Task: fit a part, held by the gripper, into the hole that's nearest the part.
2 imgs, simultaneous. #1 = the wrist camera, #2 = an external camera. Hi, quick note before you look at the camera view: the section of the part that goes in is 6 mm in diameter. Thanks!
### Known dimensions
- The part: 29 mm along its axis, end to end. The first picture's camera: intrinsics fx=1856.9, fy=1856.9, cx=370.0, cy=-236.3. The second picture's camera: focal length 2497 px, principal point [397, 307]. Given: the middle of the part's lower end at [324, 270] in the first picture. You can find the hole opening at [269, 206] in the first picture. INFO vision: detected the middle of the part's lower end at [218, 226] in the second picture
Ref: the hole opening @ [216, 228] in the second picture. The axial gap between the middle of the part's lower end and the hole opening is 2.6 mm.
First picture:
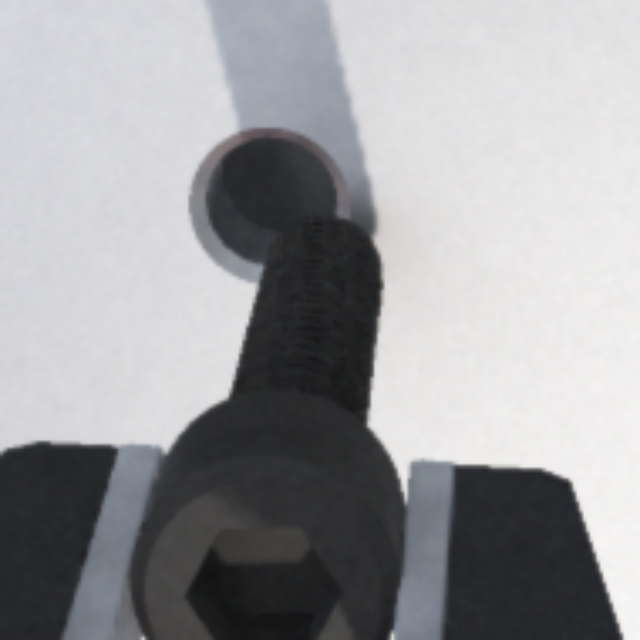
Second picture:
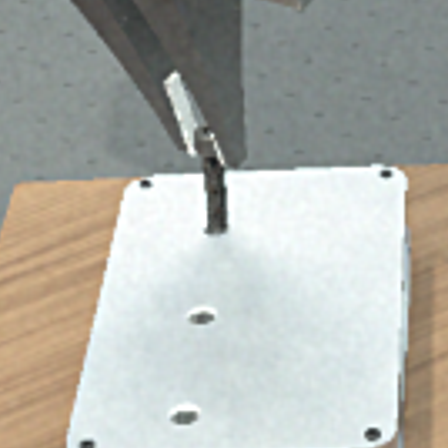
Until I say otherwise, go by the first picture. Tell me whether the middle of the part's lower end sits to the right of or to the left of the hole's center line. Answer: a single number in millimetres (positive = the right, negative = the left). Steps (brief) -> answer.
Leading end at [324, 270], hole at [269, 206]
Gap along the axis ≈ 2.6 mm
Pushed straight in, it lands at [330, 251]
Its miss has a component of 72.3 px to the right
Scale that way ≈ 19.7 px/mm
Offset = 72.3 / 19.7 = 3.7 mm
Answer: 3.7
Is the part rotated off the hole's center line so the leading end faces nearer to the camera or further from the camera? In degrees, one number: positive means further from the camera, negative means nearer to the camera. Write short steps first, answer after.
Leading end at [324, 270]
20 mm back along its center line: [288, 463]
If it were straight, that would be at [267, 463]
The difference has a component of 6.6 px nearer to the camera
At about 24.41 px/mm, that's 6.6 / 24.41 = 0.3 mm
Its back end leans asin(0.3 / 20) = 1° that way, so its leading end points further from the camera
Answer: 1
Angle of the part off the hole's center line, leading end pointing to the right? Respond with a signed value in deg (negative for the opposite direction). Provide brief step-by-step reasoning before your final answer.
Leading end at [324, 270]
20 mm back along its center line: [288, 463]
If it were straight, that would be at [267, 463]
The difference has a component of 19.8 px to the right
At about 25.89 px/mm, that's 19.8 / 25.89 = 0.8 mm
Its back end leans asin(0.8 / 20) = 2° that way, so its leading end points to the left
Answer: -2
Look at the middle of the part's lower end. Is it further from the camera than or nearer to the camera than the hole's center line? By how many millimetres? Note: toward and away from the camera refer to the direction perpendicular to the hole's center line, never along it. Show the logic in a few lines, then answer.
The first picture: leading end at [324, 270], hole at [269, 206]
The second picture: leading end at [218, 226], hole at [216, 228]
Let g be the gap along the axis, d the offset away from the first picture's camera, and s the offset to the right in the first picture
s ≈ 3.7 mm
In the first picture it looks 1.8 mm out along the axis: 0.36 g + 0.93 d - 0.05 s = 1.8
In the second picture it looks 0.5 mm out along the axis: 0.87 g - 0.22 d - 0.43 s = 0.5
Solving: g = 2.7 mm, d = 1.1 mm
Answer: 1.1 mm further
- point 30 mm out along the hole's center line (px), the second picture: [204, 128]
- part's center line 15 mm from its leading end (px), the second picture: [214, 177]
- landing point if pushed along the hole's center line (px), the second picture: [219, 234]
